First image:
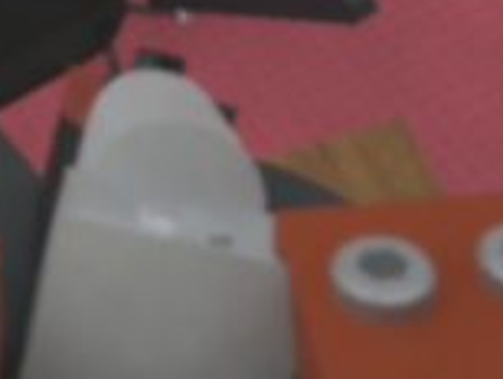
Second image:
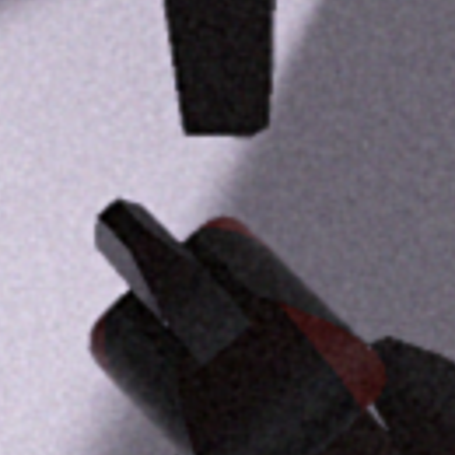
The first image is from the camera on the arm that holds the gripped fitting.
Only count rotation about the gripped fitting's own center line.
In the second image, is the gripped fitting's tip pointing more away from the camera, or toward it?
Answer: Toward
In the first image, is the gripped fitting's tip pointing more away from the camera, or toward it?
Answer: Away
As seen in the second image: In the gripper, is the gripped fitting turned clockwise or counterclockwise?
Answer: Counterclockwise
